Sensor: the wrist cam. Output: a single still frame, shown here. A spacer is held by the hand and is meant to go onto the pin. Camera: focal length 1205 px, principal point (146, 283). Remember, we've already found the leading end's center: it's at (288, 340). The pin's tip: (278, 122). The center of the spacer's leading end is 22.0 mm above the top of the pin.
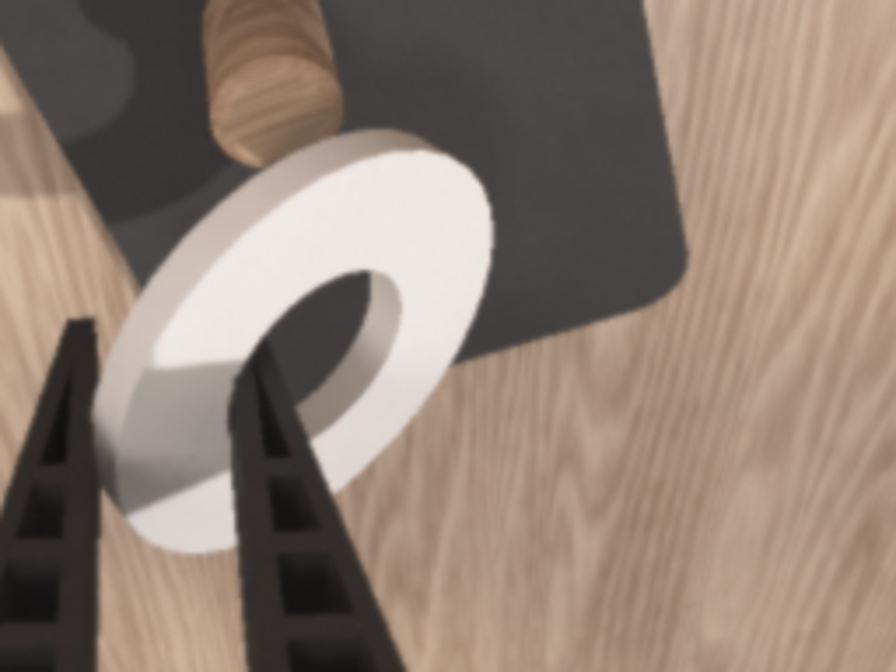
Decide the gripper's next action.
Tilt the spacer's tail end 33° left and 8° closer to the camera, pivoting on its leading end. Move the spacer 17.5 mm closer to the camera. Then push it straight on.

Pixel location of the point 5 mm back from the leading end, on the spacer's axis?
(314, 364)

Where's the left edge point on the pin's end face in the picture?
(227, 131)

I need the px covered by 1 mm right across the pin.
7.9

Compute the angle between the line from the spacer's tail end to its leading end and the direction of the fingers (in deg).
34

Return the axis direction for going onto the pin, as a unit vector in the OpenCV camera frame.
[-0.01, -0.65, 0.76]

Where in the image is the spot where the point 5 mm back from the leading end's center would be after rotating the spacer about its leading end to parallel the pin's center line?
(292, 369)

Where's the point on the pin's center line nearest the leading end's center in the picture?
(296, 228)

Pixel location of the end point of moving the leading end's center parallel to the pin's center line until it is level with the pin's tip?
(272, 231)
